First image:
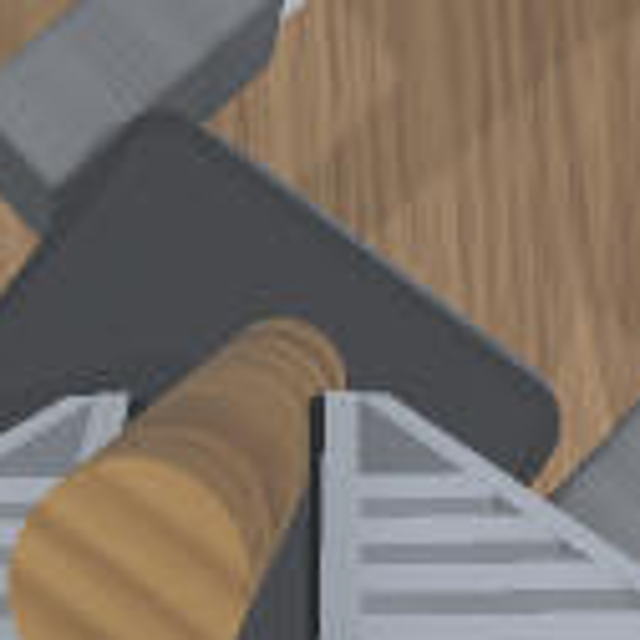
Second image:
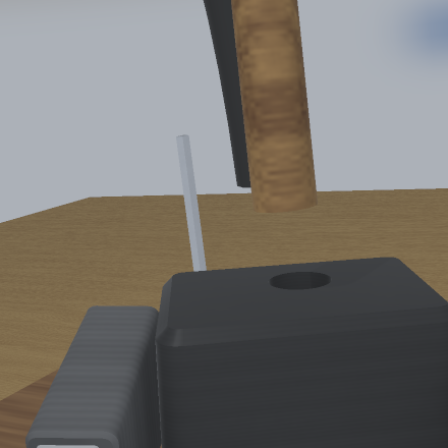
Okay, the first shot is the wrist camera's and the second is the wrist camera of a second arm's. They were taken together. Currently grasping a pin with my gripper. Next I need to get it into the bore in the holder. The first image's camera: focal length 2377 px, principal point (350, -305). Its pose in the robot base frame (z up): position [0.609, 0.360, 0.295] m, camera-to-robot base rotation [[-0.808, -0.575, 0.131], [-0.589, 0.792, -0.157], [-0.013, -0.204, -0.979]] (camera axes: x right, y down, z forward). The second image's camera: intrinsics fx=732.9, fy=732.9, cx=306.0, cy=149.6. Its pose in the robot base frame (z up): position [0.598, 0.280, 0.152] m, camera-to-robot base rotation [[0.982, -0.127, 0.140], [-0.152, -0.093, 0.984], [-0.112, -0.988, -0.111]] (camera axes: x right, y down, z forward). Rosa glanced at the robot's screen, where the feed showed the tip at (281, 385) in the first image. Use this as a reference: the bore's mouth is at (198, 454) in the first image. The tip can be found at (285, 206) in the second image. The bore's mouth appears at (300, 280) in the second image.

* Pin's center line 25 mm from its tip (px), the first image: (247, 428)
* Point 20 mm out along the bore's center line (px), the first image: (155, 473)
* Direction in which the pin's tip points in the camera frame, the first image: [0.05, 0.19, 0.98]
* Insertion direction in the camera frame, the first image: [0.07, 0.25, 0.97]
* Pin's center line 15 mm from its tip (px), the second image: (273, 92)
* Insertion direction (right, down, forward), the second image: [0.04, 0.99, 0.10]
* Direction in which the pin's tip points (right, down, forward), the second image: [0.10, 0.99, 0.08]
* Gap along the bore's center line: 12.4 mm
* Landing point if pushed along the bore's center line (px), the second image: (289, 298)
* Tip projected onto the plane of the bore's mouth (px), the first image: (298, 379)
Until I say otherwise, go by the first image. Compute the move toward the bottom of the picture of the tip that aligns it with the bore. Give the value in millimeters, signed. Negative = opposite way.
5.0
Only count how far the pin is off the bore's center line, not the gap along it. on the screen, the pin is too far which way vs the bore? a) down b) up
b
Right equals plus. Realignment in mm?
-7.0 mm
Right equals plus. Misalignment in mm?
7.0 mm
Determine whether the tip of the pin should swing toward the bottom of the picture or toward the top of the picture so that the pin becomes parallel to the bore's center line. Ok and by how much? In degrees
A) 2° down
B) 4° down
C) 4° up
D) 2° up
B
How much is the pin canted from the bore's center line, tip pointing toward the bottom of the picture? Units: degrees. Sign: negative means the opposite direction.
-4
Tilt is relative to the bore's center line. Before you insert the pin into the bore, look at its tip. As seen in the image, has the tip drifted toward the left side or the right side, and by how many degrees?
The left side, 2 degrees
